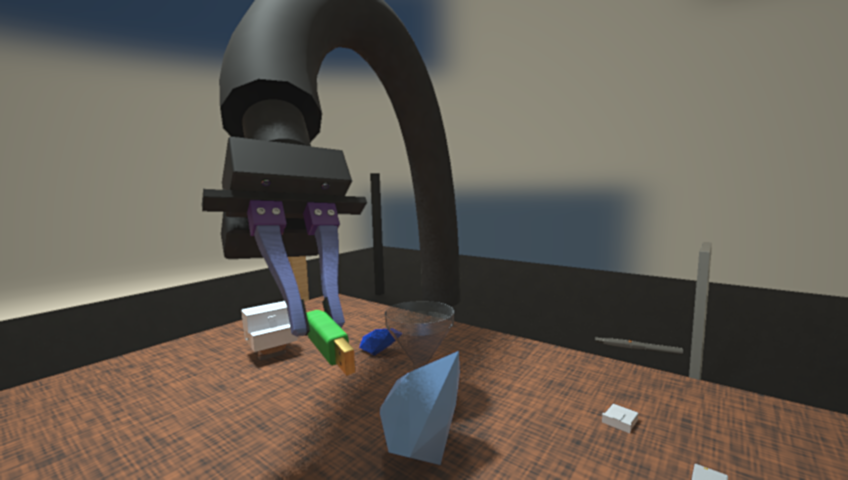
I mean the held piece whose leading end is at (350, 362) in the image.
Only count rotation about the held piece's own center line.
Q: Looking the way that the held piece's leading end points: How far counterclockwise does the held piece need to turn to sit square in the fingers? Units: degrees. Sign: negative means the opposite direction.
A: 8
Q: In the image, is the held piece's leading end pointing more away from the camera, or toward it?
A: Toward
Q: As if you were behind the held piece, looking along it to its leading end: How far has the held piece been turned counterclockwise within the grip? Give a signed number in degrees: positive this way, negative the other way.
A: -8
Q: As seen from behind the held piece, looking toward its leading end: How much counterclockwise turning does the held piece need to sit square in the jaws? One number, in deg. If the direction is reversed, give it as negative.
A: 8
